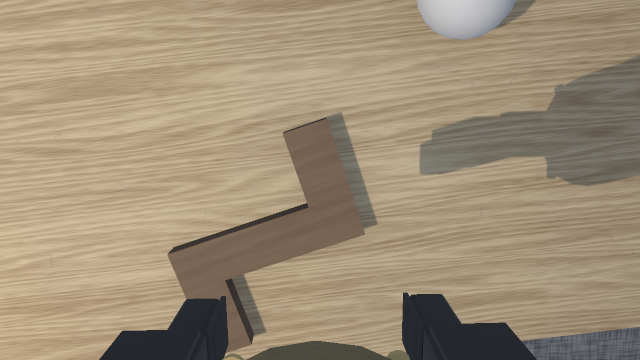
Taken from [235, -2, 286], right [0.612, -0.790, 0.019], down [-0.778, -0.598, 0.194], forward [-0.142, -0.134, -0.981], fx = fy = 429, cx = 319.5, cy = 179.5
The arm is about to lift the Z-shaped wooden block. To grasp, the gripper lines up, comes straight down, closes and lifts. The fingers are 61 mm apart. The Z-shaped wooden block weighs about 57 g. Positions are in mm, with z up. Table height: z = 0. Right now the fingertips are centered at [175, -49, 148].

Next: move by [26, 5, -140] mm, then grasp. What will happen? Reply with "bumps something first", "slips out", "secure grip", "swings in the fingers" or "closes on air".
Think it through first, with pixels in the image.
Open fingertips: [285, 177] and [377, 175]
Their height above the table: 8 mm
Way in: clear.
The fingers overlap it by 6 mm from their tips.
Width at the pads: 35 mm
Once gripped, the pads press on it about 5° from head-on.
Weight: about 57 g
Center of mass: [267, 240], 57 mm horizontally from the middle of where it's gripped
The pads can hold that.
Answer: secure grip
